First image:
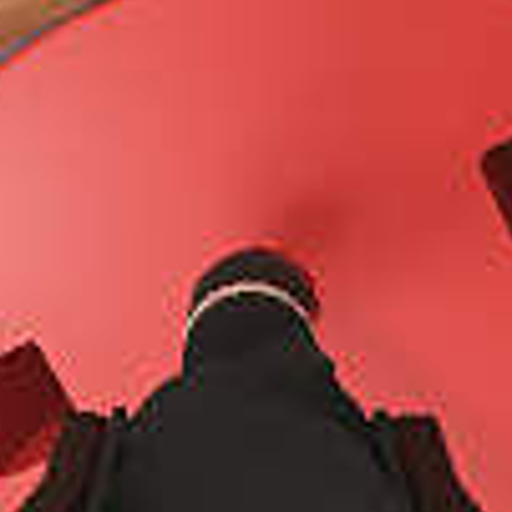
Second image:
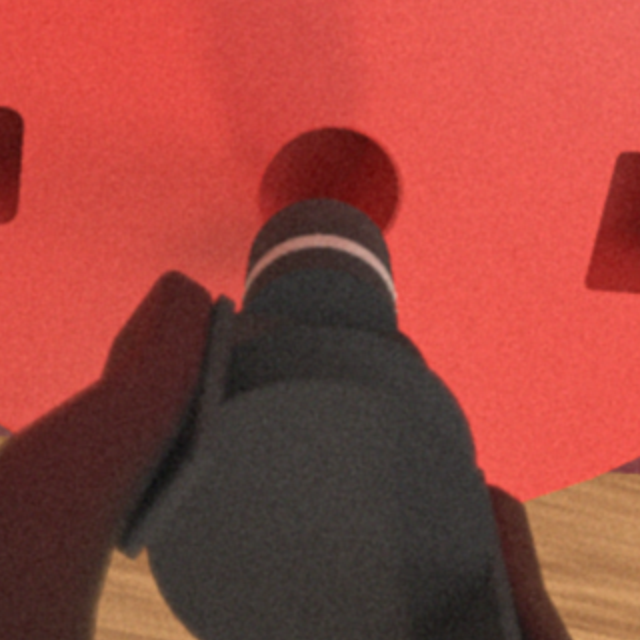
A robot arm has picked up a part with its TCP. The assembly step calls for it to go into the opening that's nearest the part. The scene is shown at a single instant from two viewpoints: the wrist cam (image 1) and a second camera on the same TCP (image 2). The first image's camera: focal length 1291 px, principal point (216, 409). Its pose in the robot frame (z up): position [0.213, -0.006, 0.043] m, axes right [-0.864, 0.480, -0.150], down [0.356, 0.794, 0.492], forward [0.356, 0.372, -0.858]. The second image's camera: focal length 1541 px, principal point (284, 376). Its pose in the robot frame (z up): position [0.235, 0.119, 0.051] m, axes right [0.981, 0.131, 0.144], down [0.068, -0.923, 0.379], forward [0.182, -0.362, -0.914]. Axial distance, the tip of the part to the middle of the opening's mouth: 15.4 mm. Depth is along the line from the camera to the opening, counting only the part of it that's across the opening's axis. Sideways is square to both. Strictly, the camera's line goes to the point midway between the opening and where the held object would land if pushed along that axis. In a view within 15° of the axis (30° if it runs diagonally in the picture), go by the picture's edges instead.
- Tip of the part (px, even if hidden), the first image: (249, 309)
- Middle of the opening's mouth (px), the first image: (259, 306)
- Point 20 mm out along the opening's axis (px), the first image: (237, 347)
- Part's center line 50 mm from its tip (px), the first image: (249, 440)
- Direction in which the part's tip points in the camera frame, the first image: [0.02, -0.40, 0.92]
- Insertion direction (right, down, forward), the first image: [0.20, -0.40, 0.89]
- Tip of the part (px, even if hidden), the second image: (319, 265)
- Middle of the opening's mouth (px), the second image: (329, 196)
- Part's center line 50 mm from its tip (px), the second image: (318, 426)
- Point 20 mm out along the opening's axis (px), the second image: (353, 254)
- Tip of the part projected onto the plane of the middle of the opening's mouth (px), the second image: (303, 220)
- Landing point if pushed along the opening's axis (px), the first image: (266, 279)
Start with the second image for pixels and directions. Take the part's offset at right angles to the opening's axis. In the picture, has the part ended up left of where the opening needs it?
Yes
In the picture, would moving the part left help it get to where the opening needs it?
No
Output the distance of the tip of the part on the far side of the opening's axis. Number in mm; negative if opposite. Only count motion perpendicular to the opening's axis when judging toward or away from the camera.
1.9
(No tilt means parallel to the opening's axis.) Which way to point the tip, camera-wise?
Toward the camera.
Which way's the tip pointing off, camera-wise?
Away from the camera.
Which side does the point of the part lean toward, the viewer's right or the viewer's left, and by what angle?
The viewer's right, 6°
